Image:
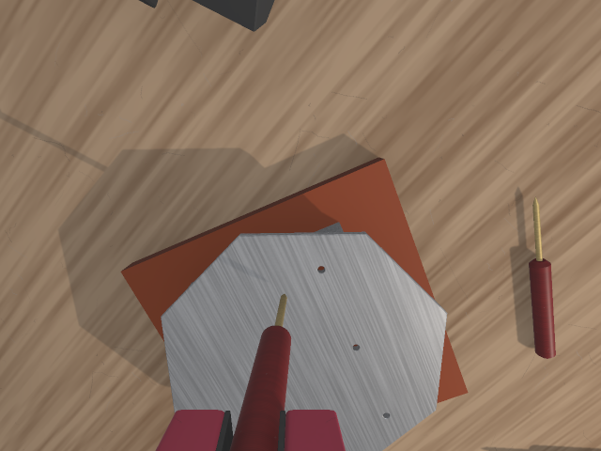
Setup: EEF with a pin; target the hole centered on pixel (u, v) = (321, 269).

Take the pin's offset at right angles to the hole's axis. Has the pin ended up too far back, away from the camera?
Yes
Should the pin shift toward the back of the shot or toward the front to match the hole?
Toward the front
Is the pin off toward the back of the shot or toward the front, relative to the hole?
Toward the back
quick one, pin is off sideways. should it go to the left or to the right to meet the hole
to the right
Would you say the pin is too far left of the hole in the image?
Yes
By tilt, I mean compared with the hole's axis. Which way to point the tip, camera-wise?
Toward the camera.
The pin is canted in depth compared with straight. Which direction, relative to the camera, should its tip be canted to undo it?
Toward the camera
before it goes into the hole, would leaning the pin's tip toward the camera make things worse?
no
